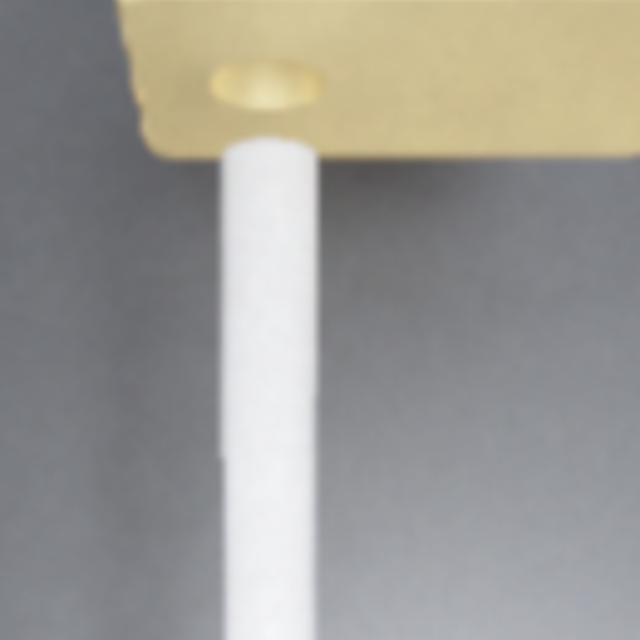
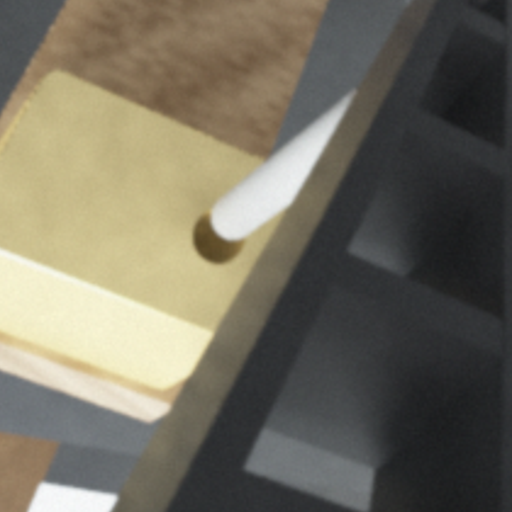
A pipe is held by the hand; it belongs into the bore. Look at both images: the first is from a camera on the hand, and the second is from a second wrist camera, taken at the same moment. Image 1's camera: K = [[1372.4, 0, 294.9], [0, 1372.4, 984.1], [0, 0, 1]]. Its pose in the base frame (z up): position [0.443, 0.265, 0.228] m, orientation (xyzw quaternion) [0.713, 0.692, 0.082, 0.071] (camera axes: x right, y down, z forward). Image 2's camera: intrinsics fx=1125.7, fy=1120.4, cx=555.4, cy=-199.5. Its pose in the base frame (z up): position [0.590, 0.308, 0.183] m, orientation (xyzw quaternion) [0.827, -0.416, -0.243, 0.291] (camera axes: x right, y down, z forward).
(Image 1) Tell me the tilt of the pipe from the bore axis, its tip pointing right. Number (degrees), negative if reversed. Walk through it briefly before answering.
Tip at (270, 158)
30 mm back along its center line: (269, 545)
If it were straight, that would be at (275, 544)
The difference has a component of 6.8 px left
At about 11.65 px/mm, that's 6.8 / 11.65 = 0.6 mm
Its back end leans asin(0.6 / 30) = 1° that way, so its tip points right
So: 1
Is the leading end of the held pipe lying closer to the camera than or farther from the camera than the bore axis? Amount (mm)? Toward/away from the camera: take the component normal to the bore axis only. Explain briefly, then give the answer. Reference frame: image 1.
Image 1: tip at (270, 158), bore at (269, 84)
Image 2: tip at (233, 216), bore at (219, 236)
Let g be the gap along the axis, d the offset away from image 1's camera, and s the offset to the right in image 1
s ≈ 0.0 mm
In image 1 it looks 5.0 mm out along the axis: 0.93 g + 0.36 d = 5.0
In image 2 it looks 3.5 mm out along the axis: 0.42 g + 0.78 d - 0.47 s = 3.5
Solving: g = 4.6 mm, d = 2.0 mm
So: Farther, 2.0 mm
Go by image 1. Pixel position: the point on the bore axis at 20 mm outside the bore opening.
(273, 356)
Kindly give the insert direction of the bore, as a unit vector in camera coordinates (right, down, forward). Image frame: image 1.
[-0.01, -0.98, -0.21]
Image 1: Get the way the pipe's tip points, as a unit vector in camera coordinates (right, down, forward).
[0.01, -0.98, -0.22]
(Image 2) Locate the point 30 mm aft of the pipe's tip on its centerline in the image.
(309, 157)
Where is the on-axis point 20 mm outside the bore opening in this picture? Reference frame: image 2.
(264, 199)
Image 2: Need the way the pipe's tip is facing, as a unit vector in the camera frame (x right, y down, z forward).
[-0.56, 0.53, 0.63]
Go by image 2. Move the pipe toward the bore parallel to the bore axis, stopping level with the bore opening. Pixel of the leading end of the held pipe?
(223, 224)
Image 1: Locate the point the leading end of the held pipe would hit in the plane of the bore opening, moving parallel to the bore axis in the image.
(269, 95)
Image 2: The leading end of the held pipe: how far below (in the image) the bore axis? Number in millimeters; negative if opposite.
-2.0
